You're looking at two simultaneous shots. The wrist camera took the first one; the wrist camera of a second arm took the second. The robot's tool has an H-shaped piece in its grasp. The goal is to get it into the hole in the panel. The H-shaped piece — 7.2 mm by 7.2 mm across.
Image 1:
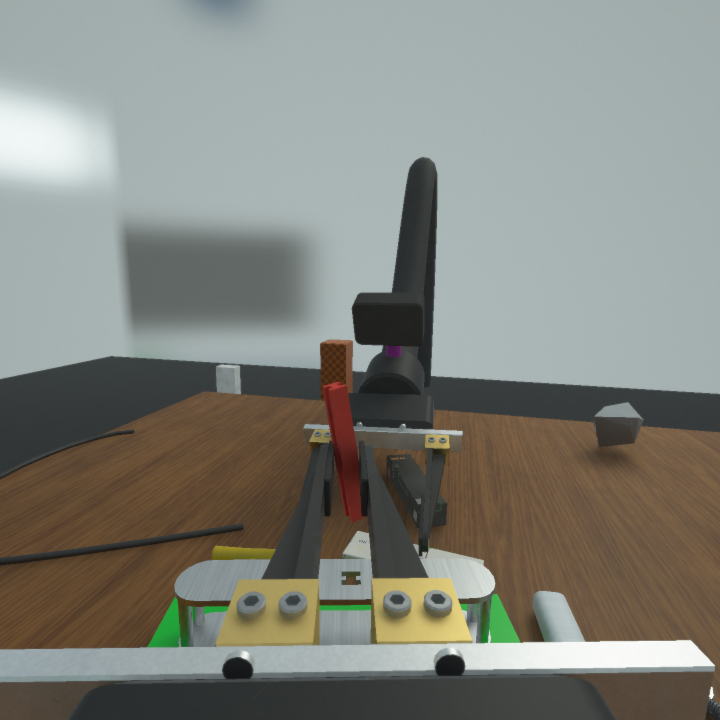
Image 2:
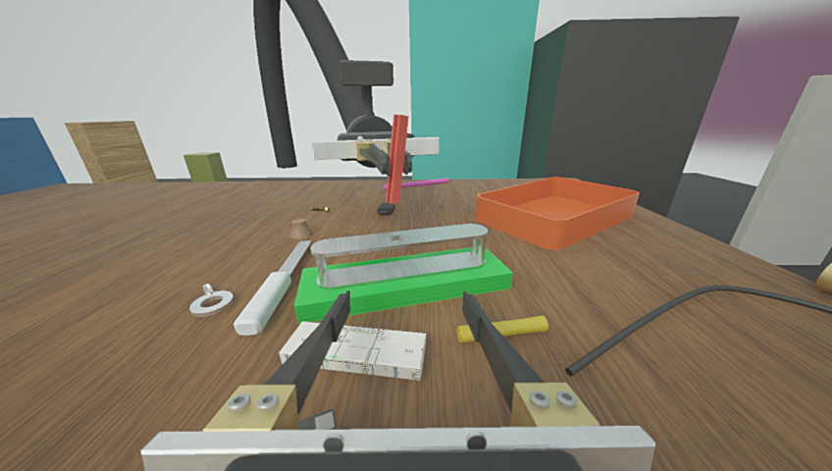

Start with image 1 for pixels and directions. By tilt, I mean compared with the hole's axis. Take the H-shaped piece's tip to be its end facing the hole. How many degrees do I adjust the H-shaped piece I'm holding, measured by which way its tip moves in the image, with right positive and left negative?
-9°
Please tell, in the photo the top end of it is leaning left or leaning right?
left
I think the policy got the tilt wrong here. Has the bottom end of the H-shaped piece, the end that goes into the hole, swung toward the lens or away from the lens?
away
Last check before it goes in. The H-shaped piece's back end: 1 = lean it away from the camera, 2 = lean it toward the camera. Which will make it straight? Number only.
1
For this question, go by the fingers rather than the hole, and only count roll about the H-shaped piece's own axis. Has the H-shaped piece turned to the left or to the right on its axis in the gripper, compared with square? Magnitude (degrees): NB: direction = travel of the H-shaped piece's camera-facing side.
28 degrees right
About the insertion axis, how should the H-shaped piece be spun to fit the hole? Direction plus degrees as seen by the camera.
CW 27°
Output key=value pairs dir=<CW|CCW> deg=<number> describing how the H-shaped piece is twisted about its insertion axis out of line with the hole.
dir=CCW deg=27
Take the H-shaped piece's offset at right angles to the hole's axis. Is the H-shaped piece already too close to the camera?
No
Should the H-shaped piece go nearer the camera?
Yes
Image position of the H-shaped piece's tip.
[355, 515]
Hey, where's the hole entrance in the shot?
[351, 577]
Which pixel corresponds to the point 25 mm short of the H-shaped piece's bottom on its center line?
[347, 461]
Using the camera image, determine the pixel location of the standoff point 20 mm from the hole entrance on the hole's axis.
[351, 535]
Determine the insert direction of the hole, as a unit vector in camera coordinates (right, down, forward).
[-0.01, 0.98, 0.18]
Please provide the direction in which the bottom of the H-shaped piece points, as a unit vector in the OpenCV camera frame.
[0.14, 0.96, 0.24]
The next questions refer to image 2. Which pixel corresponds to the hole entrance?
[396, 237]
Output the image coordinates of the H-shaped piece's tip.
[392, 202]
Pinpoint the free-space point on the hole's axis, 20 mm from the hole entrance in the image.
[395, 212]
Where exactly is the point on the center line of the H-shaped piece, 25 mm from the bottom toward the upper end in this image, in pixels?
[396, 166]
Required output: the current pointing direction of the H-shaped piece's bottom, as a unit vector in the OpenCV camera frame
[-0.12, 0.94, 0.31]
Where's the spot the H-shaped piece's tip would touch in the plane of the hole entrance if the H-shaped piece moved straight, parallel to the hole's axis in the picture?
[394, 238]
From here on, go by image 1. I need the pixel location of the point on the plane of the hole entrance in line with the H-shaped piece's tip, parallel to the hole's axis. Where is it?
[355, 576]
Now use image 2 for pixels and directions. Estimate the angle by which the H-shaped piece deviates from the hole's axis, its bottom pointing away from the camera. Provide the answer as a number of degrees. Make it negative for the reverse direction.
-5
